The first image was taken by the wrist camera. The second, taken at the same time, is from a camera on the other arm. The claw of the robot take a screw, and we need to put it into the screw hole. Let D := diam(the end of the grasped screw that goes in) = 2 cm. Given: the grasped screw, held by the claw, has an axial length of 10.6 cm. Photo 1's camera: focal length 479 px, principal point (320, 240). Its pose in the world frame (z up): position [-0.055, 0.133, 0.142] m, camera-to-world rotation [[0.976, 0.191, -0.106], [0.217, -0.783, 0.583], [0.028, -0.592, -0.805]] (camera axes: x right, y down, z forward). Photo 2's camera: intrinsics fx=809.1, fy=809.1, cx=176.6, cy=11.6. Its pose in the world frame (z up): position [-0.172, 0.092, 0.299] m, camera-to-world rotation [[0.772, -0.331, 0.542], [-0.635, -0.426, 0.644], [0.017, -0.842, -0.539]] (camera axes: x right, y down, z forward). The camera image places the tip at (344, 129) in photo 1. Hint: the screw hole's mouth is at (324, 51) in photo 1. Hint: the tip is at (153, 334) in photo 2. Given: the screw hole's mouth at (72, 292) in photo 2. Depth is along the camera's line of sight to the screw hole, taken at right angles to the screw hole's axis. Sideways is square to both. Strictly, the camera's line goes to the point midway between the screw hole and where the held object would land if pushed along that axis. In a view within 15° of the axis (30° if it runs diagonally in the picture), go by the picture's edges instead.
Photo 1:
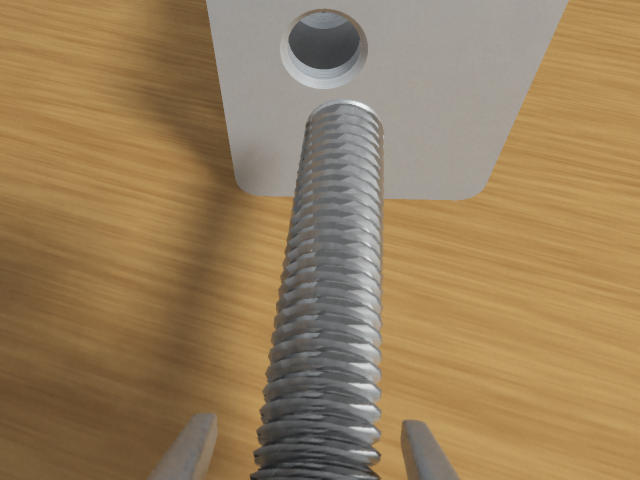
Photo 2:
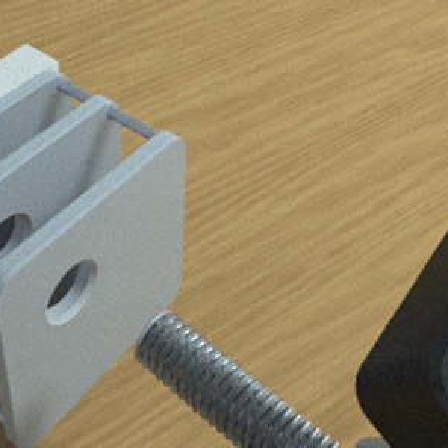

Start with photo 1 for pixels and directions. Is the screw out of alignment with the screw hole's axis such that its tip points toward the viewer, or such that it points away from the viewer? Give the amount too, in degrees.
away, 1.0°
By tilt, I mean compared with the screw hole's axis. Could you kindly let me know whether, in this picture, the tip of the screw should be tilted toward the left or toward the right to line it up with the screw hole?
The tip should be tilted toward the left.
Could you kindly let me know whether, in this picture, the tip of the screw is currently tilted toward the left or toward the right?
The tip is tilted toward the right.
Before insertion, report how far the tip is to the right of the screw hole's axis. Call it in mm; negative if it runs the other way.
5.0
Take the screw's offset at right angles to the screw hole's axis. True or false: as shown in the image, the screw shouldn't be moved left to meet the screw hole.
False
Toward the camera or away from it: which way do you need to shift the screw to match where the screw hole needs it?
Toward
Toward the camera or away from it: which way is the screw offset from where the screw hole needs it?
Away
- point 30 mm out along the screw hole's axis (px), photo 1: (324, 120)
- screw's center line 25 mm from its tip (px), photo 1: (338, 204)
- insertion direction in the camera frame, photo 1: [0.00, -0.81, 0.59]
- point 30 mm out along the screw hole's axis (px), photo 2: (138, 339)
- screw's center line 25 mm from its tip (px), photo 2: (209, 381)
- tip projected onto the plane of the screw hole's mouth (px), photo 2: (83, 284)
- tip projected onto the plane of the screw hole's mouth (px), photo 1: (341, 54)
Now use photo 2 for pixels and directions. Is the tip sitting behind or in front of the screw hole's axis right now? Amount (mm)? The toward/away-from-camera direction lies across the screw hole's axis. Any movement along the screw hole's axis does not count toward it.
behind, 3.1 mm
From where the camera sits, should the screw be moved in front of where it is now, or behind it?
in front
